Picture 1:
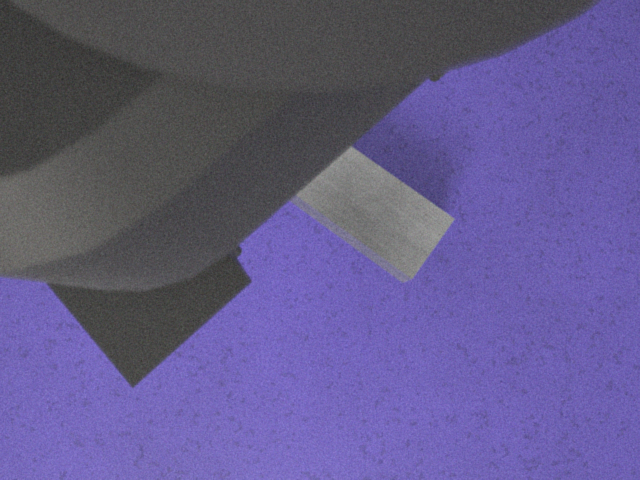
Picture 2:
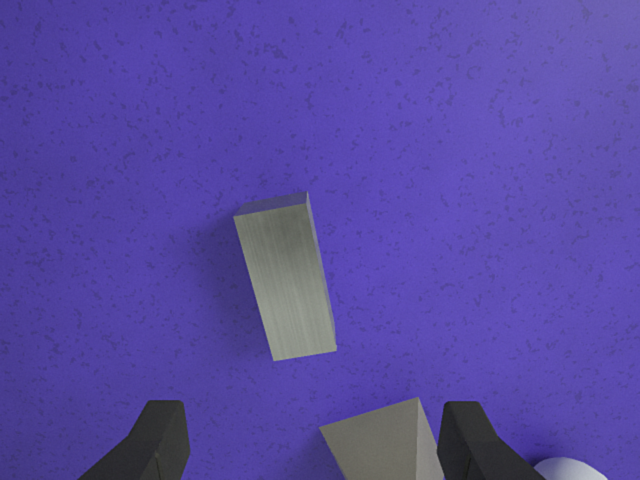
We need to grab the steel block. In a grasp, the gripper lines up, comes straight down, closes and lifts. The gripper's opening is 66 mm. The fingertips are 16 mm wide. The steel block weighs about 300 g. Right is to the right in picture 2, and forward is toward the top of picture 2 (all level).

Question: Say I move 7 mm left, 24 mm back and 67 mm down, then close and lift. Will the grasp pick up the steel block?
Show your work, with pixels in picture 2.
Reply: Open fingertips: (228, 347) and (373, 347)
Their height above the table: 11 mm
Way in: clear.
The fingers overlap it by 10 mm from their tips.
Width at the pads: 27 mm
Once gripped, the pads press on it about 5° from head-on.
Weight: about 300 g
Center of mass: (290, 276), 31 mm horizontally from the middle of where it's gripped
The pads can hold that.
Answer: Yes.

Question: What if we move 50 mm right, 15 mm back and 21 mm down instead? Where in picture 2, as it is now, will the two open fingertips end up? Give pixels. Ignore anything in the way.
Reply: (366, 407) and (564, 407)

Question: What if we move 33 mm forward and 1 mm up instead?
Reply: (168, 318) and (456, 320)

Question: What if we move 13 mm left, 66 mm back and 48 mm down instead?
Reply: (213, 452) and (361, 452)

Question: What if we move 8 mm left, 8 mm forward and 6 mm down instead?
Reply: (160, 386) and (404, 387)
